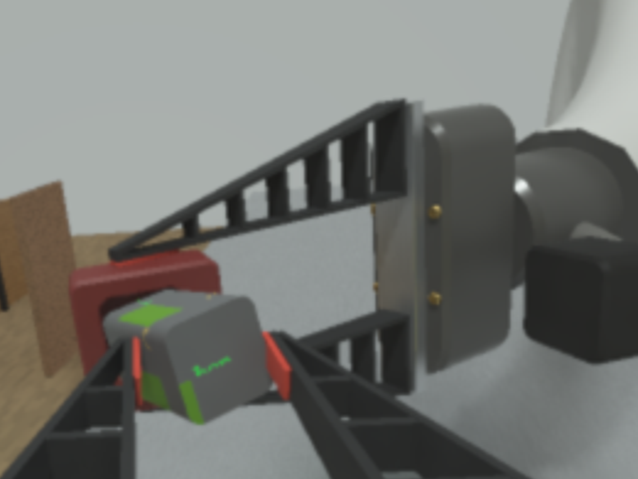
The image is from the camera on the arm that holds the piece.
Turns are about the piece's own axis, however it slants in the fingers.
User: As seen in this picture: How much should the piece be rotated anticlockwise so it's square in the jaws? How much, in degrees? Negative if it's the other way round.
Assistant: -17
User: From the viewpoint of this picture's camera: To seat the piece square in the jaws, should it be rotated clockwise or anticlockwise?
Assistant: clockwise
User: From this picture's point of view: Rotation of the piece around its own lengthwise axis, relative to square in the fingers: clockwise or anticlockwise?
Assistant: anticlockwise
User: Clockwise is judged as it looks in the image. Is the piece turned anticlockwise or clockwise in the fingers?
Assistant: anticlockwise
